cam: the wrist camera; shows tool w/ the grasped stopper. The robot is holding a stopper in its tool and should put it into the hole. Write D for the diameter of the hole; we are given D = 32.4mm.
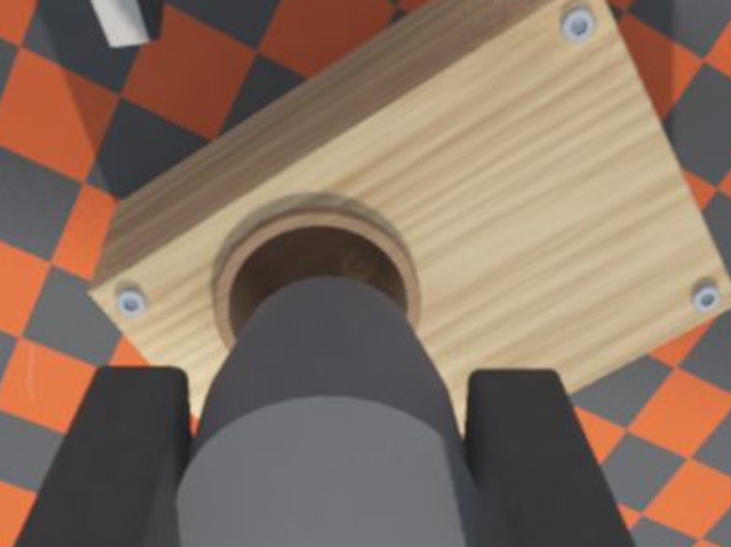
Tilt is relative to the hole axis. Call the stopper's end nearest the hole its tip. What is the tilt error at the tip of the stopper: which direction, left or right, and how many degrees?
Right, 3°
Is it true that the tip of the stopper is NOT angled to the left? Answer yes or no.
yes
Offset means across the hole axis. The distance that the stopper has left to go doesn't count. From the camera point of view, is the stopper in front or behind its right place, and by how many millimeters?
In front, 15 mm
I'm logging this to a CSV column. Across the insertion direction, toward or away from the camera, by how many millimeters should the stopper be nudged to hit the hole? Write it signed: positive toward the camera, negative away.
-15
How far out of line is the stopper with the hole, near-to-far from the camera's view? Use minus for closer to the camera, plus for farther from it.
-15 mm
